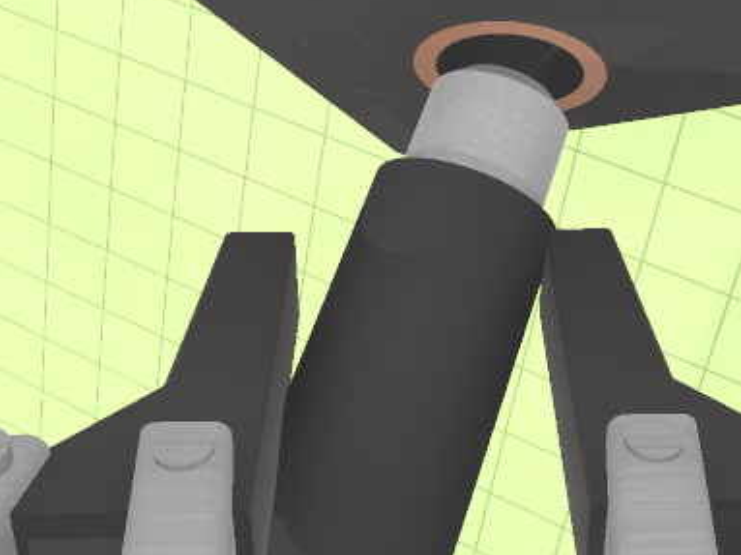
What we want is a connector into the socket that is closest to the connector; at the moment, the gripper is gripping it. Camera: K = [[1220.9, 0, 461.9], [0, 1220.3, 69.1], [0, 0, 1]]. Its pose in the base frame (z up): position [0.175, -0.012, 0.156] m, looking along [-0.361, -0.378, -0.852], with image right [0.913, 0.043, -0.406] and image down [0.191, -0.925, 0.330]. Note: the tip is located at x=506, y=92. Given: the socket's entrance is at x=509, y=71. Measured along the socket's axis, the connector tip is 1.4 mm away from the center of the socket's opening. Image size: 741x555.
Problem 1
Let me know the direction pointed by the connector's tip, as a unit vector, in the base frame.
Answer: [-0.03, 0.61, -0.79]

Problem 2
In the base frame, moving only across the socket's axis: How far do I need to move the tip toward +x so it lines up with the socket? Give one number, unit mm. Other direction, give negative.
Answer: 0.6

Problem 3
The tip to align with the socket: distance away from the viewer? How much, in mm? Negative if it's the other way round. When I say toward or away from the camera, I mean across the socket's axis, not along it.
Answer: -2.3

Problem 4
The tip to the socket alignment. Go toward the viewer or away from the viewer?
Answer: Toward

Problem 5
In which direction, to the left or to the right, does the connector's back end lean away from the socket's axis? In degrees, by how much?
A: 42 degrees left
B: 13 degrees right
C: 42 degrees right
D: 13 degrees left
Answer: D

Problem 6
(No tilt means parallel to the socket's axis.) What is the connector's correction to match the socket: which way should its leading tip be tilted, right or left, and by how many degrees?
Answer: Left, 13 degrees

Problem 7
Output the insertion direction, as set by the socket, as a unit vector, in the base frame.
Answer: [-0.25, 0.63, -0.73]

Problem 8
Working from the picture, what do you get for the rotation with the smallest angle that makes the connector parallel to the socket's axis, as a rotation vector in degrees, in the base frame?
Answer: [4, 10, 8]
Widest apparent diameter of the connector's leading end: 99 px
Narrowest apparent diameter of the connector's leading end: 45 px
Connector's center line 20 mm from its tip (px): x=446, y=258
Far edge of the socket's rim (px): x=506, y=104
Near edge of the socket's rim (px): x=512, y=33
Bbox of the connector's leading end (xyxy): [460, 64, 553, 118]
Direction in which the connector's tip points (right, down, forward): [0.32, -0.83, 0.46]
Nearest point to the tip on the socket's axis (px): x=508, y=82
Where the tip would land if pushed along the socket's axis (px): x=507, y=80
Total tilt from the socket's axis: 13 degrees
